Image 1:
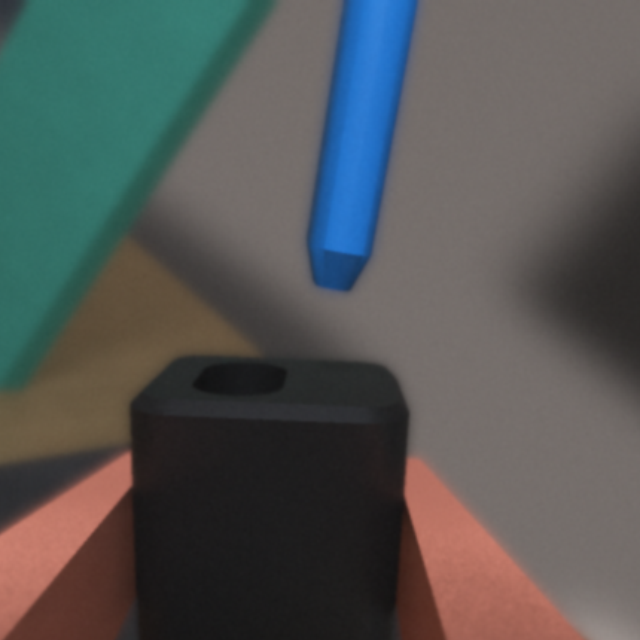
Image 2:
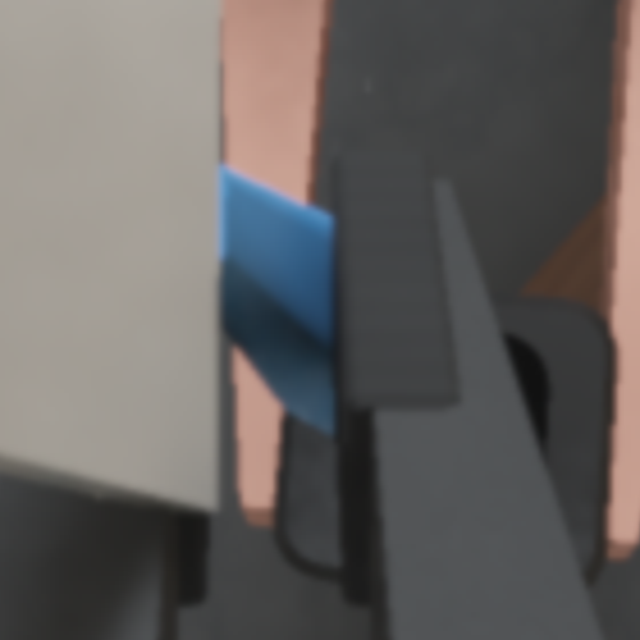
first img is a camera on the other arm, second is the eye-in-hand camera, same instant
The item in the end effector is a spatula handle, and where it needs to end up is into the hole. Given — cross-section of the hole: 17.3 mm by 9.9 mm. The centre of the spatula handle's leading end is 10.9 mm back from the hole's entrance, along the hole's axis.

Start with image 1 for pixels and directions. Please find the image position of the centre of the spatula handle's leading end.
(330, 285)

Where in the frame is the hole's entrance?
(242, 377)

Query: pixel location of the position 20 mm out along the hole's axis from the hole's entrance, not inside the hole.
(243, 191)

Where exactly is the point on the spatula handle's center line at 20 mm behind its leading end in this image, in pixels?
(365, 81)

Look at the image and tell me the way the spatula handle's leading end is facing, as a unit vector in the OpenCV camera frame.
[-0.17, 0.94, 0.30]

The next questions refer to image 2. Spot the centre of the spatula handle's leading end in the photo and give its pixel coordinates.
(382, 374)

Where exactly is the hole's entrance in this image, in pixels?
(490, 429)

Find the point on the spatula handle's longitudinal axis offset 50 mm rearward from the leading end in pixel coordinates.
(270, 278)

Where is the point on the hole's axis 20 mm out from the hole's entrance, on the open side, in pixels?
(501, 409)

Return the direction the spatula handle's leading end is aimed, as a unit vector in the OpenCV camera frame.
[0.18, 0.24, 0.95]

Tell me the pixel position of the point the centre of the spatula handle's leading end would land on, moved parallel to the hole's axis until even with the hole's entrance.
(383, 387)

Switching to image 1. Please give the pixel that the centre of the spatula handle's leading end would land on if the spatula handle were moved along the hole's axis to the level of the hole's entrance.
(326, 386)

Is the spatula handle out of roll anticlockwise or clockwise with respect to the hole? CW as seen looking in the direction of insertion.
anticlockwise

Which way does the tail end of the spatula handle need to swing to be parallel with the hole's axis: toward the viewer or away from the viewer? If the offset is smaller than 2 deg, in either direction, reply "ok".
ok

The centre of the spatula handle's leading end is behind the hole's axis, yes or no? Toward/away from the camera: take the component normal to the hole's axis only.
no

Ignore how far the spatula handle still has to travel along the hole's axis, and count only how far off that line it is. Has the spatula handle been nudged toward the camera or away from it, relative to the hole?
Toward it

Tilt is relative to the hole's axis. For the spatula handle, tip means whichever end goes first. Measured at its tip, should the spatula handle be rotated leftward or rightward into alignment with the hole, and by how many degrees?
Rightward, 7°

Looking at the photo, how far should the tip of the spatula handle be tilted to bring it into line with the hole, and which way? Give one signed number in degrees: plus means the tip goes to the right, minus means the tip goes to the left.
7°
